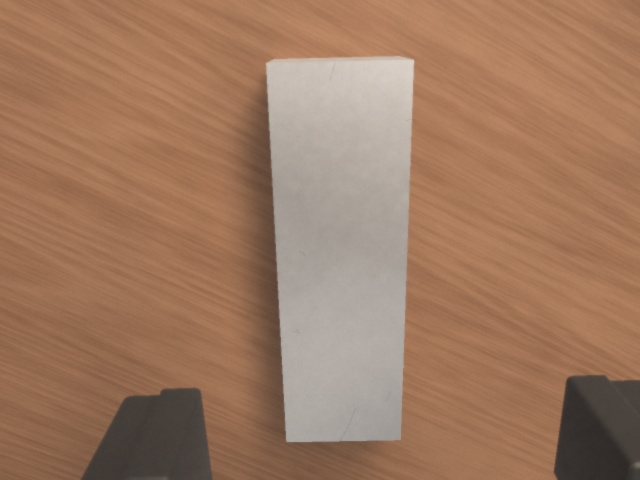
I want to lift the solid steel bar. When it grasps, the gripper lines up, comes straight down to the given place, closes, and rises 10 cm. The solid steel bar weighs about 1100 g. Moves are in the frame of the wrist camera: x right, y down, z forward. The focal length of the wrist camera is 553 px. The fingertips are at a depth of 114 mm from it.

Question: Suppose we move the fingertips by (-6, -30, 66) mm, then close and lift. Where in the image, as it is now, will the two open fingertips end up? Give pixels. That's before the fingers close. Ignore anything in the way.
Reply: (229, 272) and (451, 265)

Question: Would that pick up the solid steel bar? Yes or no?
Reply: Yes
